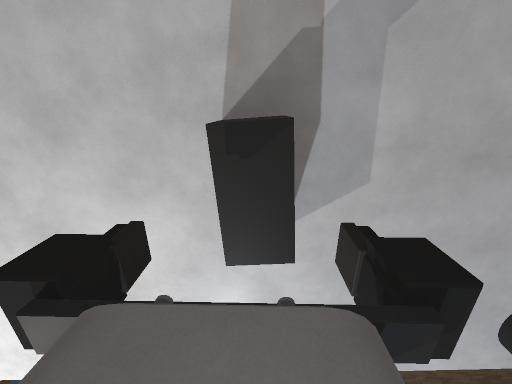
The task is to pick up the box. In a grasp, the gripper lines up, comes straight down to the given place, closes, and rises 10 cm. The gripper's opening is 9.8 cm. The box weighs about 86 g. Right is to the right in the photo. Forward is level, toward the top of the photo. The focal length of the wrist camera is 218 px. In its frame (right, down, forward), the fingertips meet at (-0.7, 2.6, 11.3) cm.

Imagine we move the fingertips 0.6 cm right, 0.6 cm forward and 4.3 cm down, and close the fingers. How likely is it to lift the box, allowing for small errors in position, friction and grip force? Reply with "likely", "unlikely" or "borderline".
borderline

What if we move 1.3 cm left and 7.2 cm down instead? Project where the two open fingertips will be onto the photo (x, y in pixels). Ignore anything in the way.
(175, 192) and (293, 192)

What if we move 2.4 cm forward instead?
(139, 197) and (344, 198)
